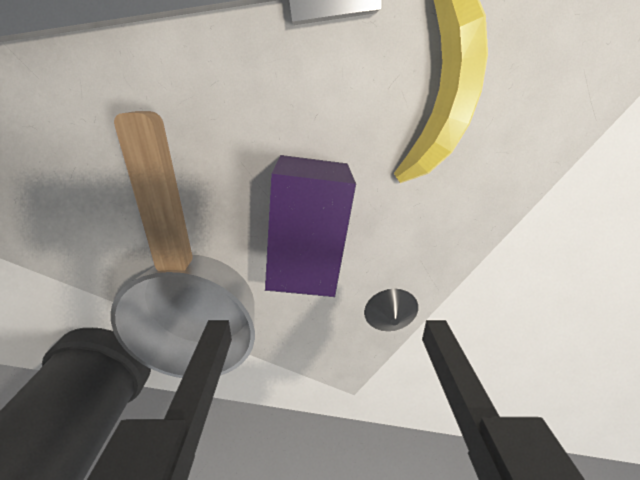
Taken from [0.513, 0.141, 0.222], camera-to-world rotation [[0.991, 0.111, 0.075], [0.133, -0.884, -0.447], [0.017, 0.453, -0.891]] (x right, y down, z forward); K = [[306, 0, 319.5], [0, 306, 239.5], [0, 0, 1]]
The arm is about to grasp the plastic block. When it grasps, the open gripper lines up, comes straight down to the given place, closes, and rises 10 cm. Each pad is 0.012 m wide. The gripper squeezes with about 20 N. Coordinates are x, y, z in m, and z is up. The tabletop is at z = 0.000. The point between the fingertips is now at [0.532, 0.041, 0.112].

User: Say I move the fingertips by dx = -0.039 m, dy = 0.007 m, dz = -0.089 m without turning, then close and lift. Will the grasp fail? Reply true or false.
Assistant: true

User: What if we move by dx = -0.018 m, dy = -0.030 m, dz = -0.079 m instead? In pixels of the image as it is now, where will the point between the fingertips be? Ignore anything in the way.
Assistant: [293, 280]

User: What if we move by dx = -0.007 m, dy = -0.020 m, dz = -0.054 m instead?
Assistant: [309, 291]

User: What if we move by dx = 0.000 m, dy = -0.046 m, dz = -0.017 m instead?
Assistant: [314, 366]

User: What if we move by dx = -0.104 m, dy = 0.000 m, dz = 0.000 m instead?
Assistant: [96, 306]
